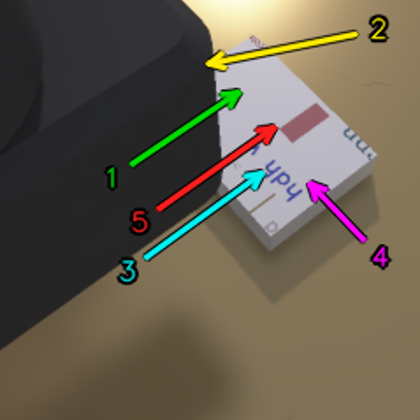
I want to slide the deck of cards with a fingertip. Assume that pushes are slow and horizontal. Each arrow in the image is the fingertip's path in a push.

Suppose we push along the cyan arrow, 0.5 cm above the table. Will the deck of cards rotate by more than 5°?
Yes
